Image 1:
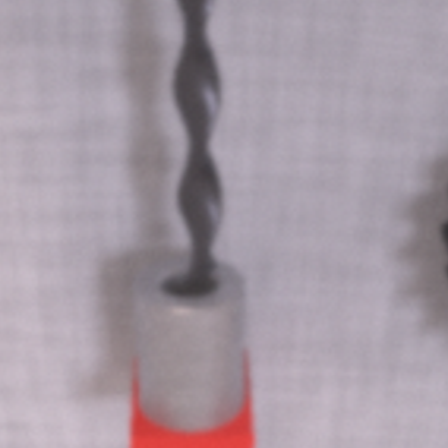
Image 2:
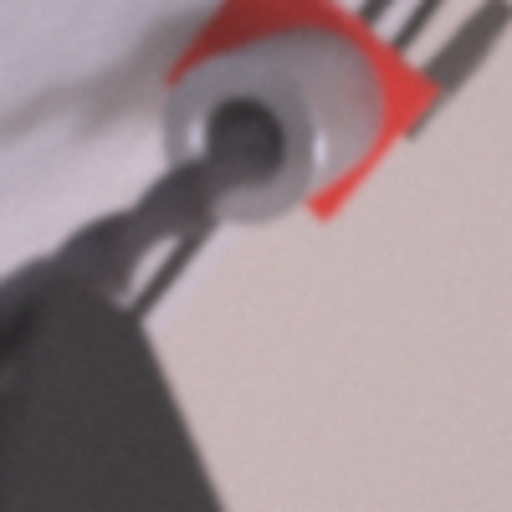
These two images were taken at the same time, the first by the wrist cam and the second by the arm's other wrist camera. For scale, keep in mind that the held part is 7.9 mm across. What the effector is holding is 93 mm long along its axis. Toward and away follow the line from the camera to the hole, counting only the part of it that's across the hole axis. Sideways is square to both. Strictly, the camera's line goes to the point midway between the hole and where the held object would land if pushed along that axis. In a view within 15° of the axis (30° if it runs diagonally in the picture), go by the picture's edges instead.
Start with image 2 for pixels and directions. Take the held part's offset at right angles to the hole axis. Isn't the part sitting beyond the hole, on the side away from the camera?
No
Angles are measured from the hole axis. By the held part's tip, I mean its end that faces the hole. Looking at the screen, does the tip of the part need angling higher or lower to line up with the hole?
Lower
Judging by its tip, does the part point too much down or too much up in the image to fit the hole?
up
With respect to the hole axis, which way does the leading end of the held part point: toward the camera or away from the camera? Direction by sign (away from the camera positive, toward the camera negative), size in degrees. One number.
0
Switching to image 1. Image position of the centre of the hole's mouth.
(189, 281)
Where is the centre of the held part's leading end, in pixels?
(201, 271)
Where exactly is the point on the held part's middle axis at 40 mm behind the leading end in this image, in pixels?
(195, 53)
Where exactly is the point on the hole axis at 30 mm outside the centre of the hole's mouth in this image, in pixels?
(186, 124)
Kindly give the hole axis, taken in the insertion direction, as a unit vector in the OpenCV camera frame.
[0.01, 0.78, 0.62]
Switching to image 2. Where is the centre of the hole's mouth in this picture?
(239, 142)
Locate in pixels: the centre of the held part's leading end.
(258, 152)
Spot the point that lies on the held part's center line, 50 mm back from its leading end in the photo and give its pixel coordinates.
(65, 288)
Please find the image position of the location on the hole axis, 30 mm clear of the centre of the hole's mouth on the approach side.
(131, 201)
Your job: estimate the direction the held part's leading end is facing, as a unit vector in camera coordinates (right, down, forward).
[0.45, -0.26, 0.85]
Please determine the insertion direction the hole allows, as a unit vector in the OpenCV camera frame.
[0.47, -0.23, 0.85]
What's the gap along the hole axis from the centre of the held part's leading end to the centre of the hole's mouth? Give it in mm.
3.6 mm
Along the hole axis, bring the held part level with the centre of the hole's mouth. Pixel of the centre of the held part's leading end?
(269, 146)
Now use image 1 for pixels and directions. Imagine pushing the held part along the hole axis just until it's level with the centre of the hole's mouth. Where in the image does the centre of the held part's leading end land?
(201, 289)
